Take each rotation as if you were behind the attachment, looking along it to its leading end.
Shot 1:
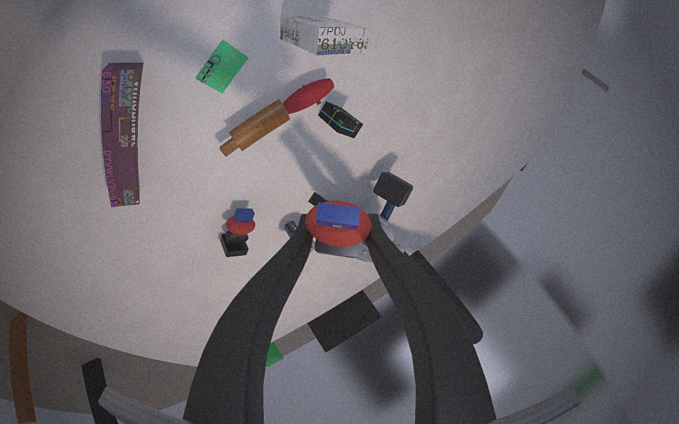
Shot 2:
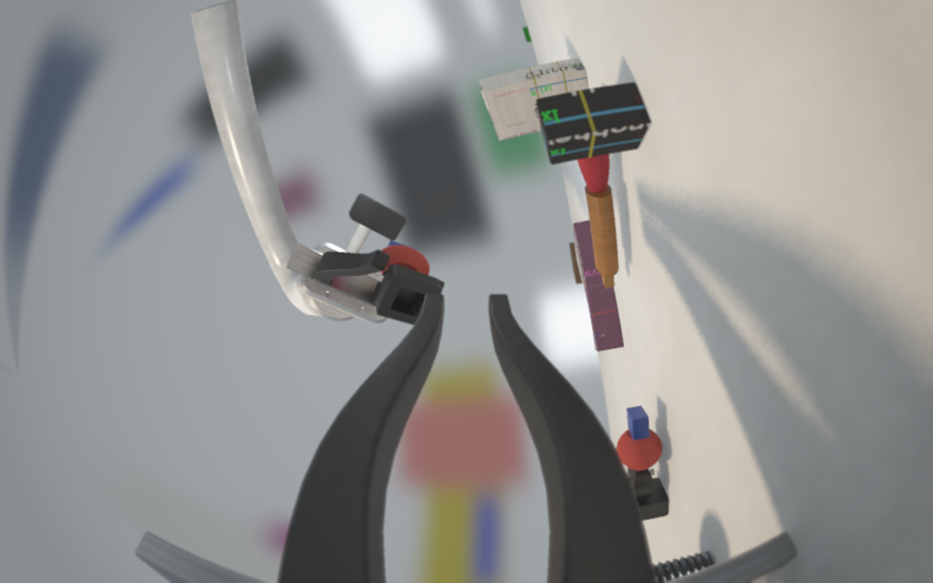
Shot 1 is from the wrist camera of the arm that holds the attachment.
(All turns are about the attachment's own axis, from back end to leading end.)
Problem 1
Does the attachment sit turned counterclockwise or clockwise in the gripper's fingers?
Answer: clockwise
